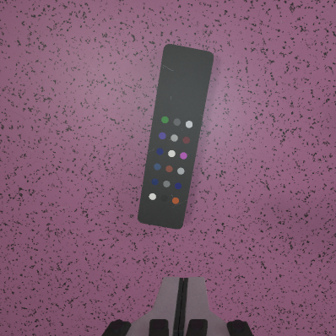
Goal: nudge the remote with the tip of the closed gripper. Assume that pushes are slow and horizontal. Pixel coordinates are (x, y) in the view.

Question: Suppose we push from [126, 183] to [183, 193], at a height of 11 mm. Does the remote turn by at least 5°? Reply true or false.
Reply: true
